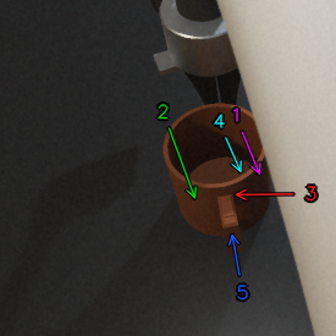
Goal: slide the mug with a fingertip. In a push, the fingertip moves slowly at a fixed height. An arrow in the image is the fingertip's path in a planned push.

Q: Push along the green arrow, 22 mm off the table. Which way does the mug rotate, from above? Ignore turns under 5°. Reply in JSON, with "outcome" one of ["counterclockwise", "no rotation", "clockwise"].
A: {"outcome": "counterclockwise"}
